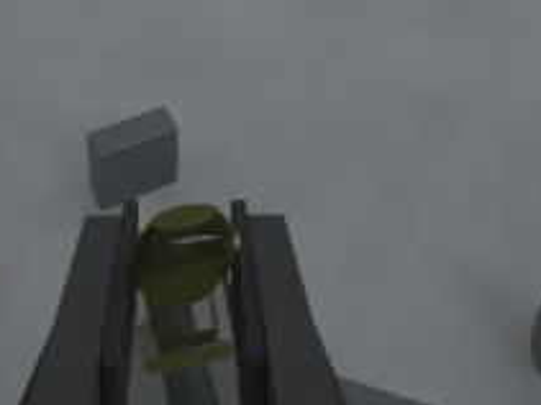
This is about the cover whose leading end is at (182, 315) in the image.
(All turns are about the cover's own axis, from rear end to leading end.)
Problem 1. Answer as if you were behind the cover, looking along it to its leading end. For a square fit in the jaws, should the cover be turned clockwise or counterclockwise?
Clockwise
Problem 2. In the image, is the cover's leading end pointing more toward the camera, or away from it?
Away
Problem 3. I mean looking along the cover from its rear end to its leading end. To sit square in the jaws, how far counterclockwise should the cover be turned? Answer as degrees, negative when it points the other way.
-10
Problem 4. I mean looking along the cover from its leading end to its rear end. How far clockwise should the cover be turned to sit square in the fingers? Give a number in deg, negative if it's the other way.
-10
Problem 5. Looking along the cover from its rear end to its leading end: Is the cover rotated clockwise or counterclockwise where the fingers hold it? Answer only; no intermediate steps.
Counterclockwise
